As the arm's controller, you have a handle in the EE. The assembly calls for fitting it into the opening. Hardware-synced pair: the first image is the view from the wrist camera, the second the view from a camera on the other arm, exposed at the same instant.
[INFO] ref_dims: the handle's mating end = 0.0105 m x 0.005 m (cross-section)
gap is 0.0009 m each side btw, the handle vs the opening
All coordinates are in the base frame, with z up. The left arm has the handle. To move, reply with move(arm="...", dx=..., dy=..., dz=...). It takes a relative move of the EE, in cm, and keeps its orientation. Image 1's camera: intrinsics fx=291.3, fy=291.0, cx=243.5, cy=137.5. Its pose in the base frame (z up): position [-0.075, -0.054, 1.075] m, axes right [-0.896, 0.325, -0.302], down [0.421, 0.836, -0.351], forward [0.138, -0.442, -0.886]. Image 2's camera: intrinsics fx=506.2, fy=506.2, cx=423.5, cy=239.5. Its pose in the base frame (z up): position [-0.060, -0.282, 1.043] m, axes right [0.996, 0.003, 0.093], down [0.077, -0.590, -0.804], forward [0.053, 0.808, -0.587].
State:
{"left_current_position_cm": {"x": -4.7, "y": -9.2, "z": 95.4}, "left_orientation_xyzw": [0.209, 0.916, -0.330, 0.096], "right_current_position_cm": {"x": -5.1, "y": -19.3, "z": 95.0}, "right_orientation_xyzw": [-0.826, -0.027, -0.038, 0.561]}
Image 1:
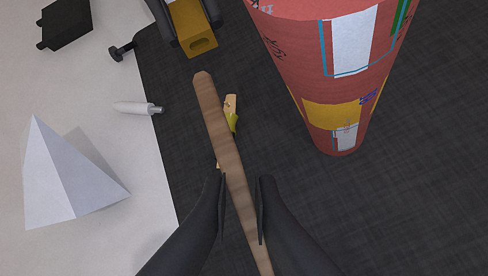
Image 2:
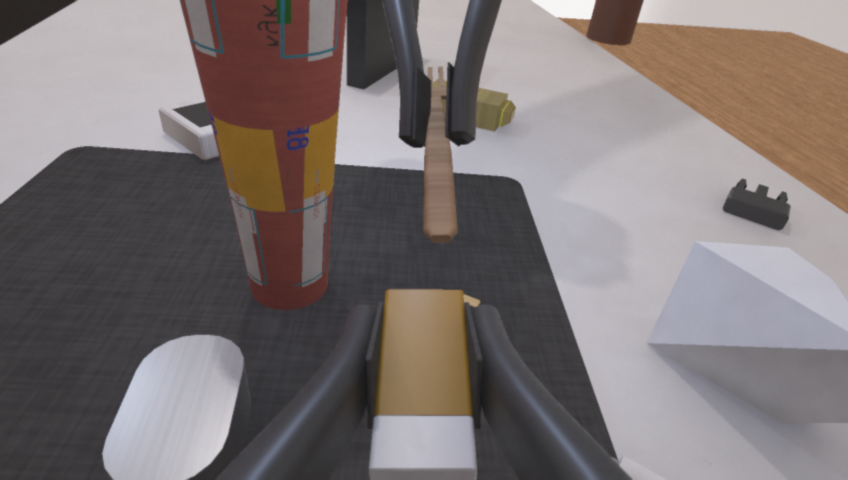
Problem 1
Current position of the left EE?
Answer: {"x": -4.7, "y": -9.2, "z": 95.4}
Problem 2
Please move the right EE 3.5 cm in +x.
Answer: move(arm="right", dx=3.5, dy=0.0, dz=0.0)
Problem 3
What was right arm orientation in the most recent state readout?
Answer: [-0.826, -0.027, -0.038, 0.561]
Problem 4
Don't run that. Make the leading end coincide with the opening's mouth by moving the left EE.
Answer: move(arm="left", dx=-0.4, dy=-2.5, dz=-0.5)
